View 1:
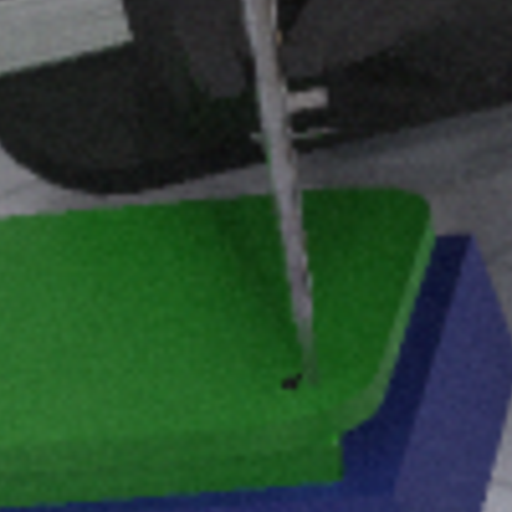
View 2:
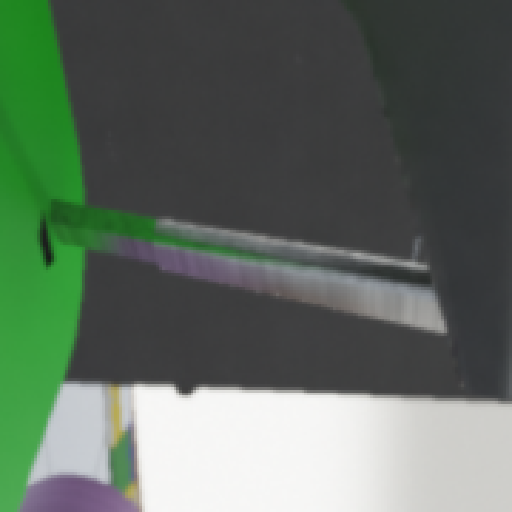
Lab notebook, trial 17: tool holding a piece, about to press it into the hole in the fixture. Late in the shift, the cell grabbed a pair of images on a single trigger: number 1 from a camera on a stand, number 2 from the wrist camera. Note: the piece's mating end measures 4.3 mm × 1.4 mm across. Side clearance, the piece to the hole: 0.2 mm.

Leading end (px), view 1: (311,380)
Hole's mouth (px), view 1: (291,382)
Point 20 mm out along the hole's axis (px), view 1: (264,198)
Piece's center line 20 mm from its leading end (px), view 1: (285,195)
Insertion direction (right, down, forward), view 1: [0.14, 0.88, 0.45]
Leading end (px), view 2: (56,223)
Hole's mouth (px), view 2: (45,244)
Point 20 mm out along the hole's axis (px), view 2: (320,299)
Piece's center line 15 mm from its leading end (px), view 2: (260,264)
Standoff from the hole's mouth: 0.01 cm
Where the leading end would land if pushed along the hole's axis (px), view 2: (54,223)
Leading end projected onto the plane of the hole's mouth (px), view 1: (311,381)
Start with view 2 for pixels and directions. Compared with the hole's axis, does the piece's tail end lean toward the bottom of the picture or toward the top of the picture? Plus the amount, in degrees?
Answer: 0°
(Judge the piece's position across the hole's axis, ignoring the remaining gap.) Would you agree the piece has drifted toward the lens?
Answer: No
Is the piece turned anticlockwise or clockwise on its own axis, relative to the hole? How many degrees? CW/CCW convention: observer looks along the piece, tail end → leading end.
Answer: 15° anticlockwise
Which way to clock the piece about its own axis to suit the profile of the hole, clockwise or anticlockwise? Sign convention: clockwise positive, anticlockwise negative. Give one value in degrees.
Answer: 15
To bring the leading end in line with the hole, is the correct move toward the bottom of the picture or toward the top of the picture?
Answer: Down
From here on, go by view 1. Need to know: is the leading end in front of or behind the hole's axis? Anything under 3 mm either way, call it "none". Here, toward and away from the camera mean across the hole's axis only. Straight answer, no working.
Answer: none
